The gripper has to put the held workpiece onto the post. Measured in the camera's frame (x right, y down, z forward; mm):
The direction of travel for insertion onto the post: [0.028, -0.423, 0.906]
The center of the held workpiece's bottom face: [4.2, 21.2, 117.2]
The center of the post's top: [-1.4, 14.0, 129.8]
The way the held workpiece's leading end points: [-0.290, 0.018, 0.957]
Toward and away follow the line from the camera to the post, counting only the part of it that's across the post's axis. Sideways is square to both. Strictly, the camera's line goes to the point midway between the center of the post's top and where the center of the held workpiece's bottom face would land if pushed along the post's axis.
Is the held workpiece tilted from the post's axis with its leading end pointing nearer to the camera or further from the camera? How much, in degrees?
27° further
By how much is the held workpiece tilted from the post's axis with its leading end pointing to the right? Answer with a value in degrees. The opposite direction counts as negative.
-18
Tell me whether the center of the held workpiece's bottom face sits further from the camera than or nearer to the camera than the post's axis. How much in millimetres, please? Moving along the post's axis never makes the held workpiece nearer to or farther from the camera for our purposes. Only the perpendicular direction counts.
1.0 mm further
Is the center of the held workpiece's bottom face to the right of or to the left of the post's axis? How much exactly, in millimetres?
6.0 mm right
